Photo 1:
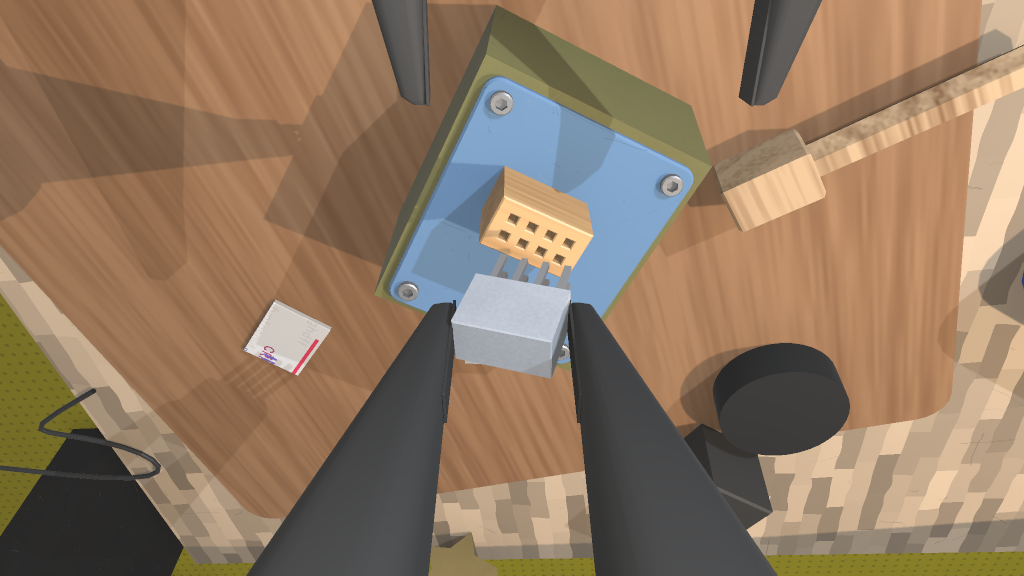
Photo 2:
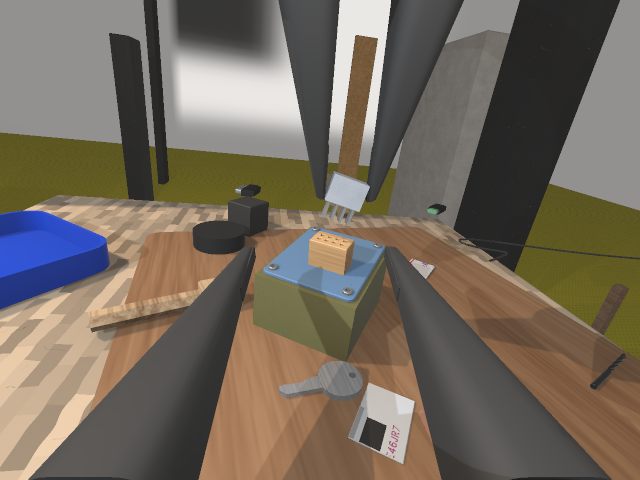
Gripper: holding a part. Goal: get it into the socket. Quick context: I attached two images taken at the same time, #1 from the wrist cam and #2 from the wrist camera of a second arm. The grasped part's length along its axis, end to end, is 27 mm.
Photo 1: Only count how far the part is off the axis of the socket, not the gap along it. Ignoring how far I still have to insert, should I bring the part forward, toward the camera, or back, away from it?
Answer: I should bring it forward.

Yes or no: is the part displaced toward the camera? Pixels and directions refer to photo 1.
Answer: No

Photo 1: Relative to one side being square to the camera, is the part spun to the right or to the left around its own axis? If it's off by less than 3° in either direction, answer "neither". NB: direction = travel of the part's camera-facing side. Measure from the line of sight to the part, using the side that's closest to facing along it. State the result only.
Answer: Left

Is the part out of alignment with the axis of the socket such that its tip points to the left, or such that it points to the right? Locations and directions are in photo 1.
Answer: Right

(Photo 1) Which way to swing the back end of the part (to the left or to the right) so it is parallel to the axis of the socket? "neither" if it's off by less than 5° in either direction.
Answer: Right

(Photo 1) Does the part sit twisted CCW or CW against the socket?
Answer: It sits twisted 26.3° CCW.

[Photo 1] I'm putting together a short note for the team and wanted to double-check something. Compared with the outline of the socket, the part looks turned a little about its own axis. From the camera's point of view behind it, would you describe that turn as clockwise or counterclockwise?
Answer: Counterclockwise

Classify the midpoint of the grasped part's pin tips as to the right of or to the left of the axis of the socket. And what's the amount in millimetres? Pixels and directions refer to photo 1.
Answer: Left, 0.5 mm

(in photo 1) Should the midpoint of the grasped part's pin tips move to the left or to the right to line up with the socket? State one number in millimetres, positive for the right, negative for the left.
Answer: 0.5

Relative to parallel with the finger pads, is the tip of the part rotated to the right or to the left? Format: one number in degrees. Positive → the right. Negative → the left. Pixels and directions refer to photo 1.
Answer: 16.9

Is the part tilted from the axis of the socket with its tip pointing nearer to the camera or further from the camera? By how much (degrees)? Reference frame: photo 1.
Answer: Nearer, 7.4°
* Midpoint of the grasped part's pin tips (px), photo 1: (535, 271)
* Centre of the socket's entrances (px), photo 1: (536, 240)
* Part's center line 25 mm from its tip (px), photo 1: (503, 345)
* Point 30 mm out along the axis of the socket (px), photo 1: (540, 309)
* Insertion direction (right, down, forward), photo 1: [0.00, -0.54, 0.84]
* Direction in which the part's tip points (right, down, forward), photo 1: [0.29, -0.63, 0.72]
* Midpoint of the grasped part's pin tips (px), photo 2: (334, 220)
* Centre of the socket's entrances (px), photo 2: (332, 239)
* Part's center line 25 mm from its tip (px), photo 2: (350, 180)
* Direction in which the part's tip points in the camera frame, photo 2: [-0.35, 0.88, 0.31]
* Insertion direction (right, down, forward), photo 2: [-0.06, 0.88, 0.48]
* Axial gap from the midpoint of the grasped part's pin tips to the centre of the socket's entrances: 13.1 mm
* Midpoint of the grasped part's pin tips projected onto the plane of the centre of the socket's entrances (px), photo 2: (332, 239)
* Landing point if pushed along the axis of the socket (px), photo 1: (534, 243)
